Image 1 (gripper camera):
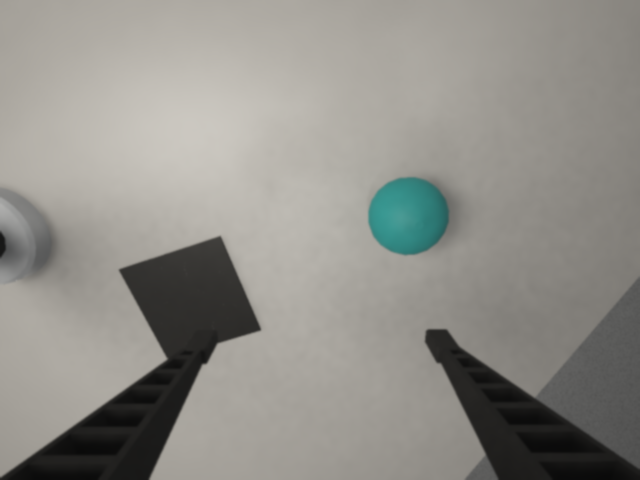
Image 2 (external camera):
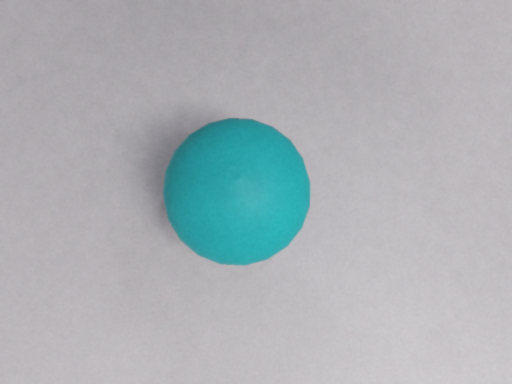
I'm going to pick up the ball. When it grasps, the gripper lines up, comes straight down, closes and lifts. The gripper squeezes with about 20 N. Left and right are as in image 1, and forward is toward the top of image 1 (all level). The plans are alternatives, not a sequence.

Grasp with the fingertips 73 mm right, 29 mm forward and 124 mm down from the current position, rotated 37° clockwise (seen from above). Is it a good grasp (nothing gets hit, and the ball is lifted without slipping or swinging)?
Yes.

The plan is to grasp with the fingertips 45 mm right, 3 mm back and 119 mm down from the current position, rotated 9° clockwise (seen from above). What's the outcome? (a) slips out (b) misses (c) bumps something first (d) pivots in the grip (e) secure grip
b

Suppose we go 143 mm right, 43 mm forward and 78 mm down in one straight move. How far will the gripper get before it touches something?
All the way

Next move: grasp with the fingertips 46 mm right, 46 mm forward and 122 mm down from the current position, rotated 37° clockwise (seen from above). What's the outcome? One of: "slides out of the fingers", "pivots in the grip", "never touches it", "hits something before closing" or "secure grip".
hits something before closing

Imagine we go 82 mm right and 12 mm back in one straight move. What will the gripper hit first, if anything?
Nothing

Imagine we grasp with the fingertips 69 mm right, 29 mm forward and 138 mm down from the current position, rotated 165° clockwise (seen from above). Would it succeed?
Yes.
